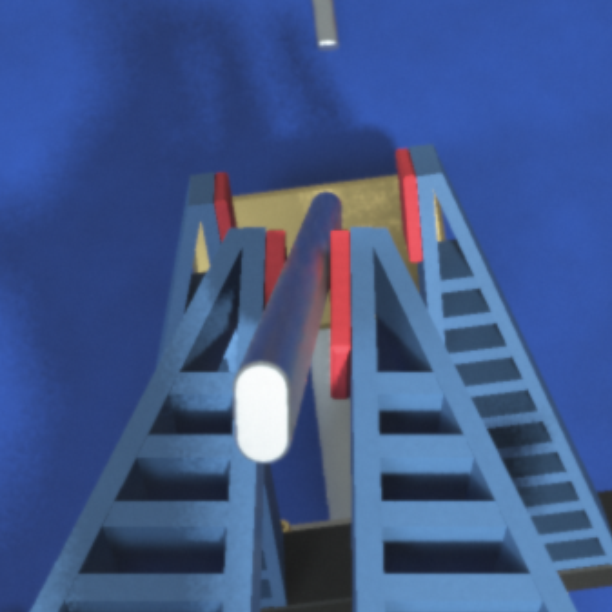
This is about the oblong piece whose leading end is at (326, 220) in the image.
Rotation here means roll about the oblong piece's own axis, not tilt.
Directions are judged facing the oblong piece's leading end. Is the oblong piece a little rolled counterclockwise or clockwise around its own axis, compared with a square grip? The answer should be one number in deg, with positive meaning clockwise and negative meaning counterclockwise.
+0.7

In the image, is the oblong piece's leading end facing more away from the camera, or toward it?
Away
